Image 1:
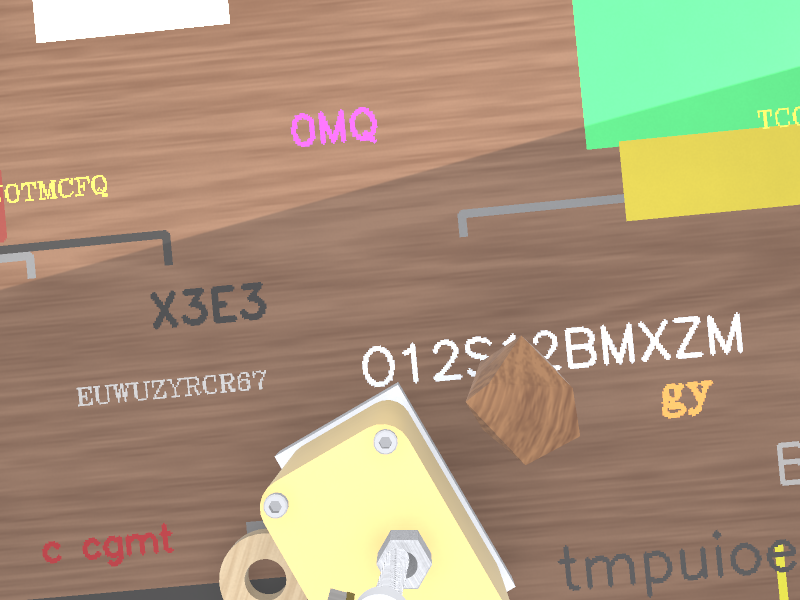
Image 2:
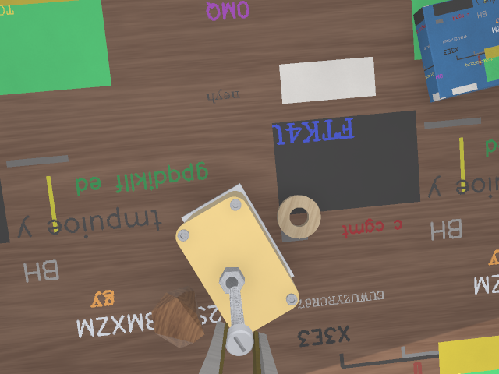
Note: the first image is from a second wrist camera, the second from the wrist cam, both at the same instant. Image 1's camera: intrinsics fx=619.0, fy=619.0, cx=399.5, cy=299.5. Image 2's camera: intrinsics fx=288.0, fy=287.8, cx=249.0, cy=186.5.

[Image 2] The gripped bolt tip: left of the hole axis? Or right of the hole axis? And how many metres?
Right, 0.0017 m
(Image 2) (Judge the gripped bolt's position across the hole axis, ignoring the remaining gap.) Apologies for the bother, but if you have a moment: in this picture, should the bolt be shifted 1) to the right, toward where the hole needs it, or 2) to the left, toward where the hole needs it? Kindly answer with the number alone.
2
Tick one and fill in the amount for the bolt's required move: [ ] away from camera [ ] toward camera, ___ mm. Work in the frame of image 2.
Toward camera, 2.9 mm
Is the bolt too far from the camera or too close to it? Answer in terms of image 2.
Too far from the camera, by 2.9 mm.
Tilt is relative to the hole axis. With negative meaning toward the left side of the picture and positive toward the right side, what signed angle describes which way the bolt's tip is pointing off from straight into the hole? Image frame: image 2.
-4°
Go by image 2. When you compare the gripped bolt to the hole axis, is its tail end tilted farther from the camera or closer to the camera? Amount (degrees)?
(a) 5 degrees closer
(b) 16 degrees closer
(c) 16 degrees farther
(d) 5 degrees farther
d
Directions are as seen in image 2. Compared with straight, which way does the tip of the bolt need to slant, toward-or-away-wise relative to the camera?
Away from the camera
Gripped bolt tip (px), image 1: x=397, y=558
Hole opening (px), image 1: x=404, y=565
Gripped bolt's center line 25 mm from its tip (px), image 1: x=387, y=595
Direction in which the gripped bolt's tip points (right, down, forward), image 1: [0.08, 0.10, 0.99]
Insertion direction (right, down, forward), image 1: [0.01, 0.01, 1.00]
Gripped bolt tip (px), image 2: x=234, y=290
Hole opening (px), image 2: x=231, y=283
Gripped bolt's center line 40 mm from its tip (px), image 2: x=239, y=342
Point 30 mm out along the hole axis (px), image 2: x=230, y=310
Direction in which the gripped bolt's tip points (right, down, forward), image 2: [-0.10, -0.16, 0.98]
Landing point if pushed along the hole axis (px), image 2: x=234, y=288
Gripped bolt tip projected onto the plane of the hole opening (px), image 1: x=398, y=553
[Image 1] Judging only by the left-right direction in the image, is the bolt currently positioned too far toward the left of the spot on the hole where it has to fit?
Yes
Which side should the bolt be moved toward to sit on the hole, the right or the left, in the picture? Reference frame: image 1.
right
